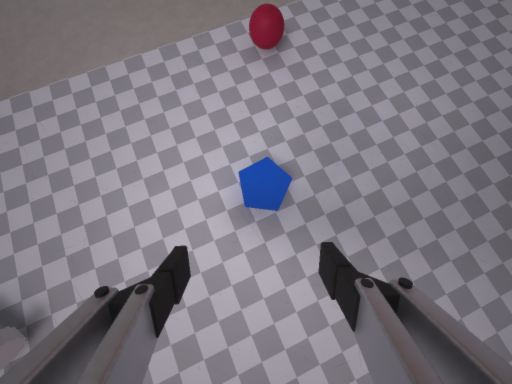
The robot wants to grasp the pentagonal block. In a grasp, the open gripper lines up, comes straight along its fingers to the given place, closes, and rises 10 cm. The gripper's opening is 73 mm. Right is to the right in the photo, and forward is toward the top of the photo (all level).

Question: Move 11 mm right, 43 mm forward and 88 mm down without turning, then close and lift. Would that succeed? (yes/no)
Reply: yes

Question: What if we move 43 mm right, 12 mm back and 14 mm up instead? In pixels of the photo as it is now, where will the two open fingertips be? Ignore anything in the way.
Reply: (268, 289) and (419, 285)

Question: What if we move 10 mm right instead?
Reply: (207, 261) and (337, 257)

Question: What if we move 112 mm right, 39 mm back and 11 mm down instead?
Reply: (385, 331) and (510, 327)

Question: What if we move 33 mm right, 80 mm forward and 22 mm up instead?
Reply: (248, 111) and (379, 108)
